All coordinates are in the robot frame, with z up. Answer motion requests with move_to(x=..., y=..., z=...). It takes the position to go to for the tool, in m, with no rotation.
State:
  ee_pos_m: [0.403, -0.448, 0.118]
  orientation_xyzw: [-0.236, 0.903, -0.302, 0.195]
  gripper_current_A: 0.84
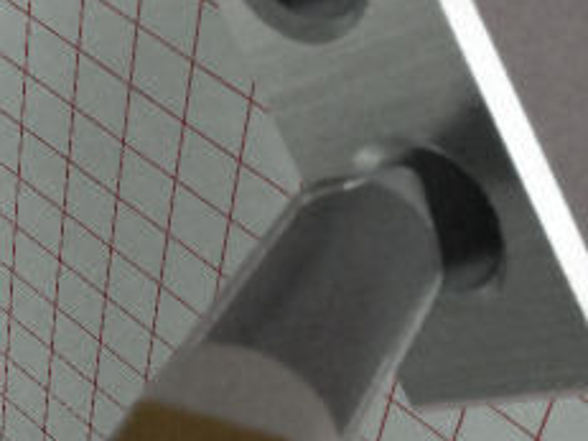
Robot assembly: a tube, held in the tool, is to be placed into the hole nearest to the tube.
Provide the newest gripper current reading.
0.84 A
